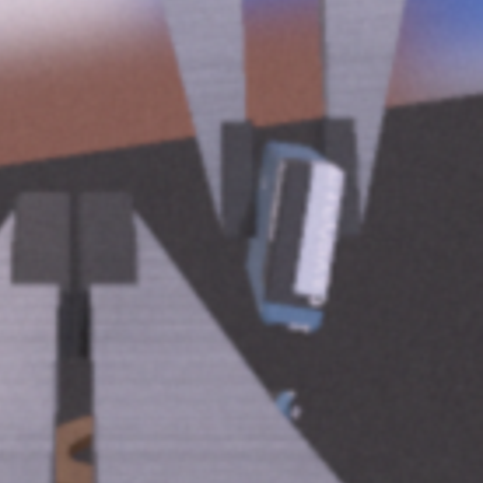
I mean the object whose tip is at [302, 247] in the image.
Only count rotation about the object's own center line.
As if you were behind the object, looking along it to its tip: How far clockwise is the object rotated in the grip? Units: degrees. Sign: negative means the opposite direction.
-10
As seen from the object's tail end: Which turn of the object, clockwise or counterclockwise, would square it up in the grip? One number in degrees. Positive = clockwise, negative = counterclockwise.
+10
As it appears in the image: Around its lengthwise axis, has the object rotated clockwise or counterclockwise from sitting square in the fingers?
Clockwise
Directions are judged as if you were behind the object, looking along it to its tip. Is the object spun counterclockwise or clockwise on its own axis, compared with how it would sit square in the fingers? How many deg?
Counterclockwise, 10 degrees
